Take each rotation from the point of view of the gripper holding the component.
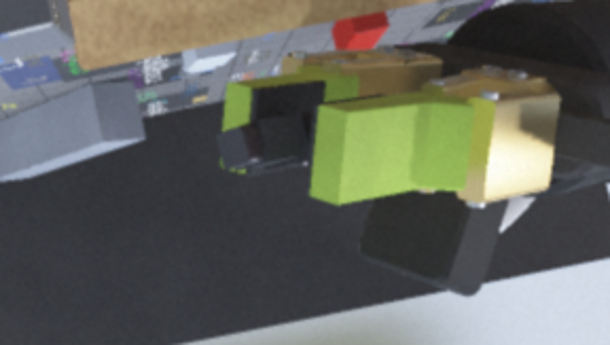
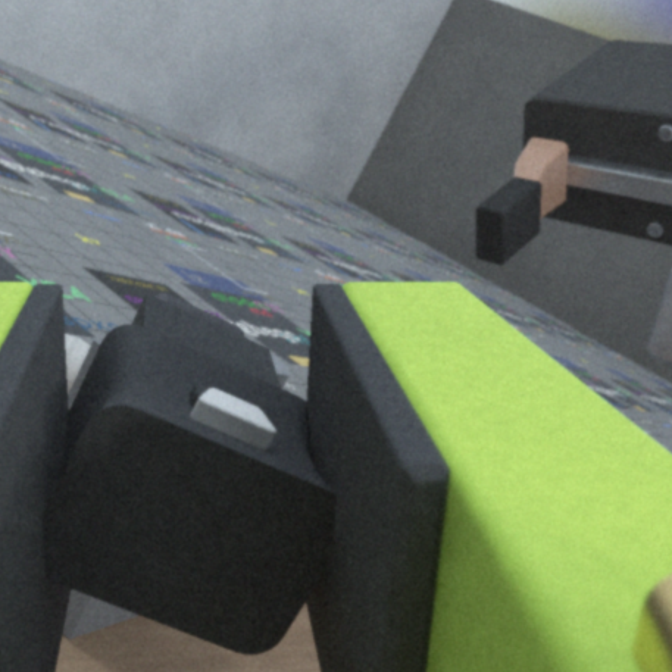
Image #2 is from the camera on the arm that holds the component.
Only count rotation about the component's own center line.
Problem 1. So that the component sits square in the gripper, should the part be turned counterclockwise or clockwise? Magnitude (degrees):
counterclockwise, 25.6°
